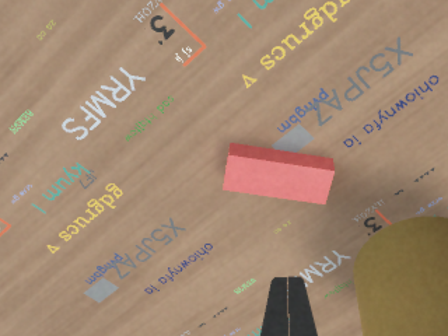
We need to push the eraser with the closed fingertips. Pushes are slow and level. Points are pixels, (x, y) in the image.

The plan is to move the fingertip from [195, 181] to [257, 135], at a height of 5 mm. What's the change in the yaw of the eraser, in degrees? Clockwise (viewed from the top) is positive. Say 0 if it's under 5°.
32
